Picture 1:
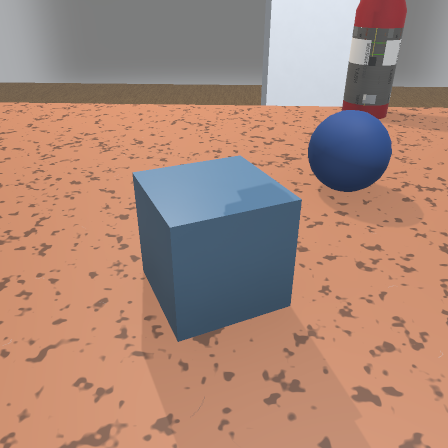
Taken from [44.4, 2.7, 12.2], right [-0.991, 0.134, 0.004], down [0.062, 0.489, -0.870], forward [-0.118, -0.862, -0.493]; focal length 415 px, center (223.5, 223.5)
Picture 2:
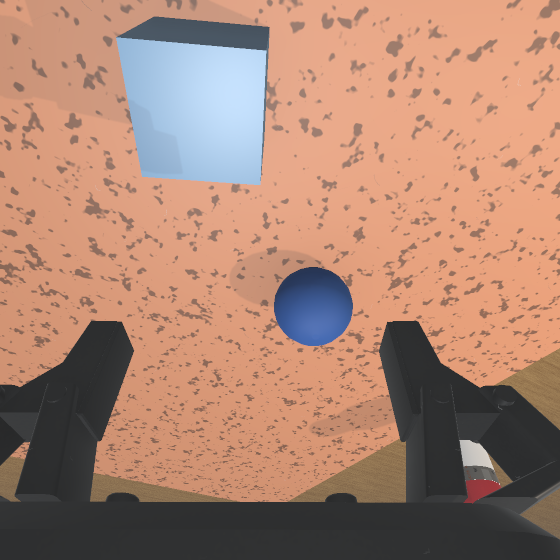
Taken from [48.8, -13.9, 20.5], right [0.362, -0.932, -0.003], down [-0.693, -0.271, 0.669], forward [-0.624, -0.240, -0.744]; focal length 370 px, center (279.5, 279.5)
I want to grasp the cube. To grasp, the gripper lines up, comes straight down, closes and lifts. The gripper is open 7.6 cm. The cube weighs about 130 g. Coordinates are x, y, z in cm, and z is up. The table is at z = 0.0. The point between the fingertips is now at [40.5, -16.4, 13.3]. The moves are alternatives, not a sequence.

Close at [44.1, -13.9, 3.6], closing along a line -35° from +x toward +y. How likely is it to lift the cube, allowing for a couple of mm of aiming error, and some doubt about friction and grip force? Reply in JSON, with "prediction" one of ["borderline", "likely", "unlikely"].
{"prediction": "unlikely"}

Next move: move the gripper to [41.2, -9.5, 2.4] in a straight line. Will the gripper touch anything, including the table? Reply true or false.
true

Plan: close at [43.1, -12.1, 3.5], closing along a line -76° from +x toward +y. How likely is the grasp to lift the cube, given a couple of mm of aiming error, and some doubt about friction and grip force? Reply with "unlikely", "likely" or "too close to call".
likely
